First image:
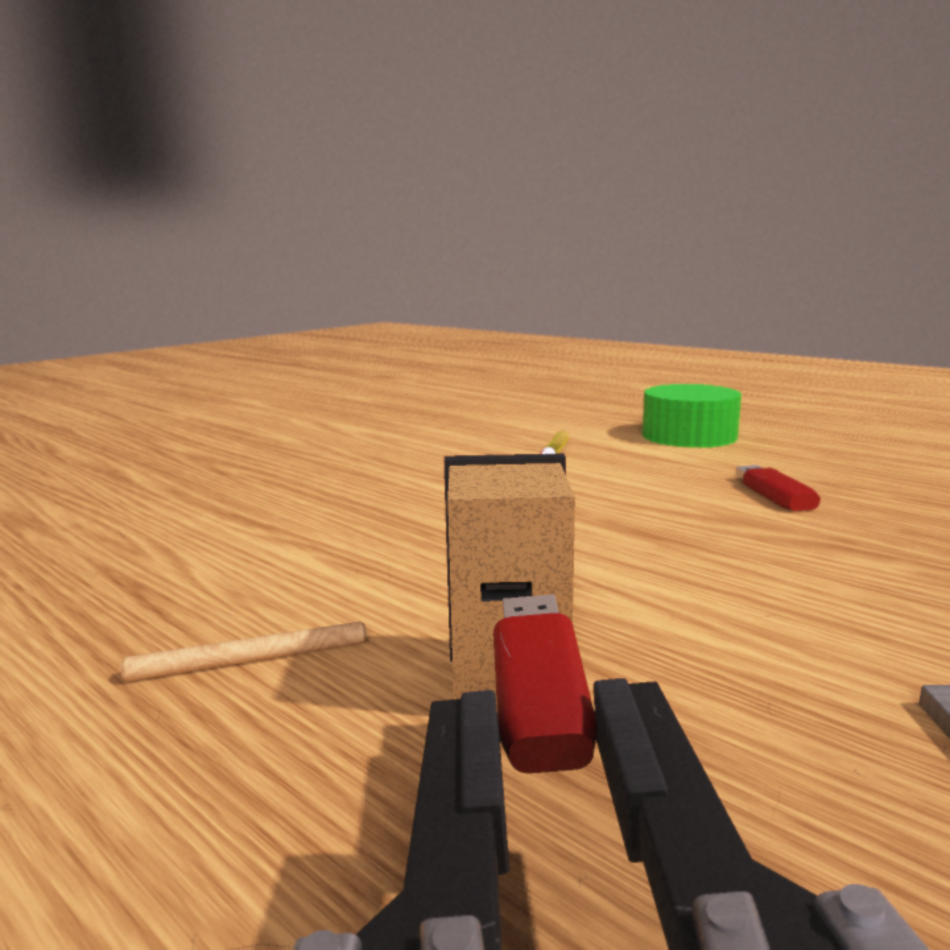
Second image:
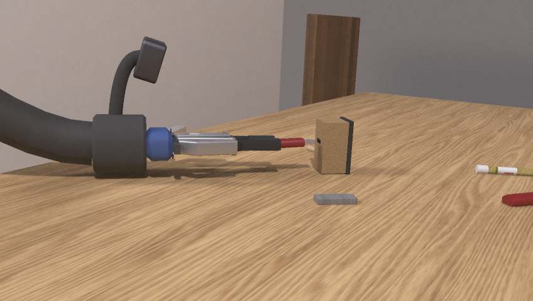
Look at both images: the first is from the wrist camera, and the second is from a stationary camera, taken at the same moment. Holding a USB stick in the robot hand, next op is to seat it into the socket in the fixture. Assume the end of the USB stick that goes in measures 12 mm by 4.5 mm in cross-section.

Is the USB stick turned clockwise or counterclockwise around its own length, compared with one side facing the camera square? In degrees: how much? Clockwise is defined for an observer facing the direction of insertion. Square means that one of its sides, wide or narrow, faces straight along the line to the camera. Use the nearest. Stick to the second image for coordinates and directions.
Can't tell exactly from this view: probably between 35.0° clockwise and 8.0° counterclockwise. A closer look or another angle would help.
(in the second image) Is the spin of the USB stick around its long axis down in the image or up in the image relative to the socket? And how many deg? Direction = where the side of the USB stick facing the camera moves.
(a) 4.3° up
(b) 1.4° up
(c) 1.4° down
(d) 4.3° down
a
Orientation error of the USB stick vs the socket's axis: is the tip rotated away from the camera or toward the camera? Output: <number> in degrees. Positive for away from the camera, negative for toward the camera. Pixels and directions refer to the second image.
-1.1
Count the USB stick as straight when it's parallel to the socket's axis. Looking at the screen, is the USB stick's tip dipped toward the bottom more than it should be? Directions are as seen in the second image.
No
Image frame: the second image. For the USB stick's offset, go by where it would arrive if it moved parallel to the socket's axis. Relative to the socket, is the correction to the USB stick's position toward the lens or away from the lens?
Away from the lens
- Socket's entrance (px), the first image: (506, 591)
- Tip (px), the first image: (529, 604)
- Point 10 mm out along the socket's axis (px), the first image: (508, 610)
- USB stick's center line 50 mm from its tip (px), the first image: (550, 749)
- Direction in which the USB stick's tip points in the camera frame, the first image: [-0.01, -0.33, 0.94]
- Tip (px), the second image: (313, 141)
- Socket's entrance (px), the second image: (318, 140)
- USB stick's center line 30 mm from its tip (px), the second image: (286, 142)
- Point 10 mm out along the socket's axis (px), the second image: (310, 140)
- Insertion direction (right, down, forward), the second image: [0.97, -0.01, 0.23]
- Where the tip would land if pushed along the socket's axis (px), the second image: (320, 141)
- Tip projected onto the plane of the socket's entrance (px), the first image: (526, 589)
